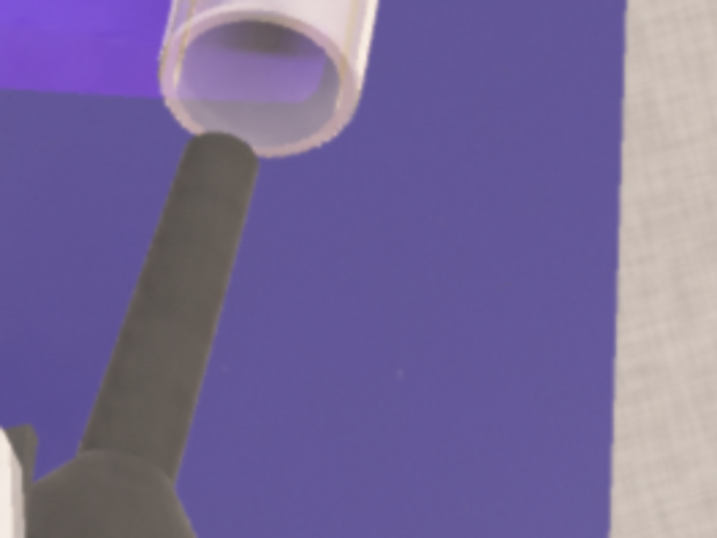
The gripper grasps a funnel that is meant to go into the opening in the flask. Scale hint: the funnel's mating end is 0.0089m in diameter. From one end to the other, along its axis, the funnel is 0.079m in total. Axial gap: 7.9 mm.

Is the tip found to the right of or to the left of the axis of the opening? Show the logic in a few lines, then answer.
Tip at (220, 160), opening at (257, 87)
Gap along the axis ≈ 7.9 mm
Pushed straight in, it lands at (235, 92)
Its miss has a component of 19.9 px to the left
Scale that way ≈ 10.78 px/mm
Offset = 19.9 / 10.78 = 1.8 mm
=> Left
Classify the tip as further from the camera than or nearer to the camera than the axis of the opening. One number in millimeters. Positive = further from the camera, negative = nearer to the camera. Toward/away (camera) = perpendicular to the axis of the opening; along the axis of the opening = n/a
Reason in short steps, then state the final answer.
Tip at (220, 160), opening at (257, 87)
Gap along the axis ≈ 7.9 mm
Pushed straight in, it lands at (235, 92)
Its miss has a component of 9.1 px further from the camera
Scale that way ≈ 8.07 px/mm
Offset = 9.1 / 8.07 = 1.1 mm
=> +1.1
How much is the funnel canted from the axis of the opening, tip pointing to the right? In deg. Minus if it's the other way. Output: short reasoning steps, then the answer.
Tip at (220, 160)
30 mm back along its center line: (135, 436)
If it were straight, that would be at (159, 441)
The difference has a component of 24.6 px to the left
At about 11.61 px/mm, that's 24.6 / 11.61 = 2.1 mm
Its rear end leans asin(2.1 / 30) = 4° that way, so its tip points to the right
=> +4
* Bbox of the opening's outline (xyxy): [174, 21, 341, 147]
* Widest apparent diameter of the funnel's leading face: 78 px
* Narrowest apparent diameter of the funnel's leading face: 54 px
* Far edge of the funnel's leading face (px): (215, 186)
